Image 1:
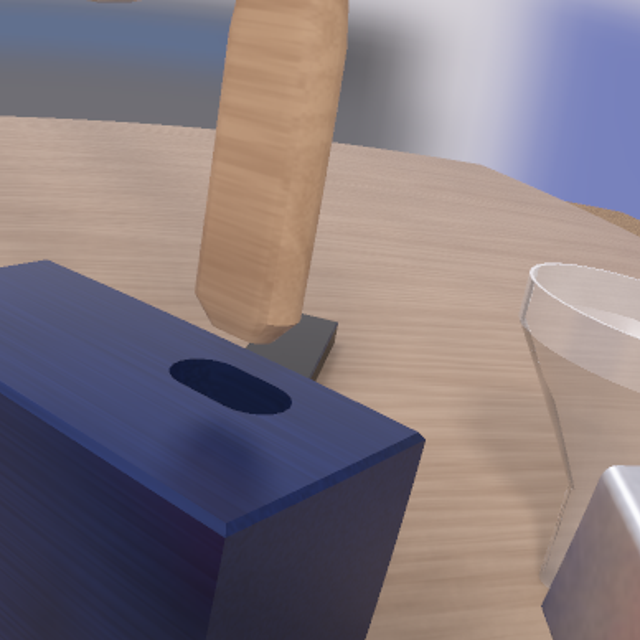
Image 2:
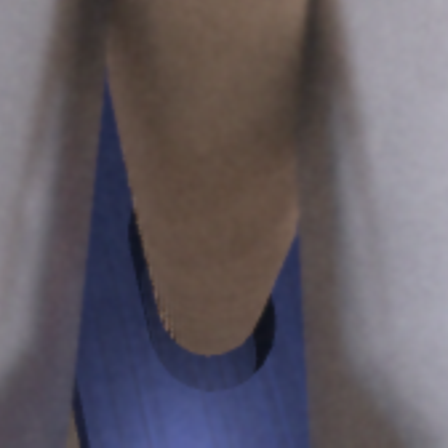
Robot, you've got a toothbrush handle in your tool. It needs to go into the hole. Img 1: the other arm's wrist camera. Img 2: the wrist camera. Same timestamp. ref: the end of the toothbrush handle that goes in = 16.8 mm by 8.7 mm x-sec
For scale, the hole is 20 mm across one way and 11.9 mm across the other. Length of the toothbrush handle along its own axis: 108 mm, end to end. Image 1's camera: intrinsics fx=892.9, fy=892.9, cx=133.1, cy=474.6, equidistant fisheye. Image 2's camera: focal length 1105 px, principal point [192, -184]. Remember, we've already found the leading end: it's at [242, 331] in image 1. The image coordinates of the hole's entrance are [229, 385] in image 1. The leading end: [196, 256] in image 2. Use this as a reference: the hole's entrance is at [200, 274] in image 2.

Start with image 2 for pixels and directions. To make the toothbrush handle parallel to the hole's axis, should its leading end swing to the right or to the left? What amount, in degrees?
0 degrees

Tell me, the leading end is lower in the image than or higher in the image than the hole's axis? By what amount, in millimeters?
higher, 0.3 mm

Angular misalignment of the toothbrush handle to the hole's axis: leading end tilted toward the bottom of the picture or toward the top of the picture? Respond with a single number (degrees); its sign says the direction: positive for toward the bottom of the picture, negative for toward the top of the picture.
0
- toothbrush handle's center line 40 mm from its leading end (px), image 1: [285, 45]
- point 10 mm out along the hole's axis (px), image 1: [240, 320]
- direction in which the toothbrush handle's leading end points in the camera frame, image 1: [-0.10, 0.86, 0.50]
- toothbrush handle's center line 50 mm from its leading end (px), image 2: [201, 82]
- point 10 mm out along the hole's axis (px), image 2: [201, 257]
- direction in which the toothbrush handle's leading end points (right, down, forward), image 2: [0.00, 0.51, 0.86]
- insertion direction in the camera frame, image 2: [0.00, 0.51, 0.86]
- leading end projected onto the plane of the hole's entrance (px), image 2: [195, 271]
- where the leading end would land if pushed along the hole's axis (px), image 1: [233, 385]
